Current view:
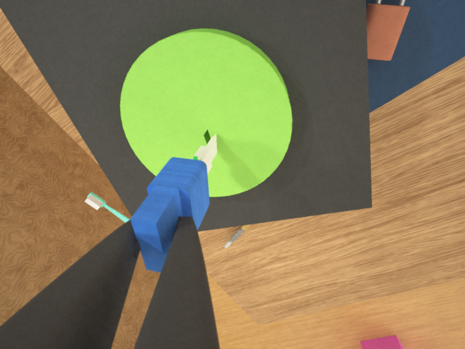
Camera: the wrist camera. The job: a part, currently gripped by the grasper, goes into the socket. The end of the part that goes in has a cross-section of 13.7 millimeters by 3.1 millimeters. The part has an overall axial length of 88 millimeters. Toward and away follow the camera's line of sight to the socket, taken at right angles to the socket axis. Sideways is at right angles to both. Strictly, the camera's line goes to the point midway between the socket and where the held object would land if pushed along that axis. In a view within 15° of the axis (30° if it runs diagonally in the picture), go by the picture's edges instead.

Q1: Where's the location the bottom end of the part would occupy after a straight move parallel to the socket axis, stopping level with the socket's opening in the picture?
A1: (214, 142)
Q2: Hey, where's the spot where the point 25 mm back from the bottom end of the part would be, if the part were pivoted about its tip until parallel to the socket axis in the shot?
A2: (207, 162)
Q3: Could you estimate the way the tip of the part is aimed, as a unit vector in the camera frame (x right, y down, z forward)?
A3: [0.23, -0.57, 0.79]
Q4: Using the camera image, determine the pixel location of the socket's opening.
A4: (208, 140)
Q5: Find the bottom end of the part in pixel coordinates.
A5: (214, 142)
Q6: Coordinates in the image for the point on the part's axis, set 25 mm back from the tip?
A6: (202, 163)
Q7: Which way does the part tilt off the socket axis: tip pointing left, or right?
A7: right
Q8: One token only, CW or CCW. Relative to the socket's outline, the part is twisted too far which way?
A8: CW
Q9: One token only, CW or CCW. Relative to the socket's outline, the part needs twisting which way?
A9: CCW
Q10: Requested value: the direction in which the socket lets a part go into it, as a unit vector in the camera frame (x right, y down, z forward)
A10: [0.11, -0.54, 0.83]
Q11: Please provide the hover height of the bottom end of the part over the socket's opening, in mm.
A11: 0.5 mm
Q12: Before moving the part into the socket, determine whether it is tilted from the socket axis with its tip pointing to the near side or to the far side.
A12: near side
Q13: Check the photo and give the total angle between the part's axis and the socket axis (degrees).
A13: 8°
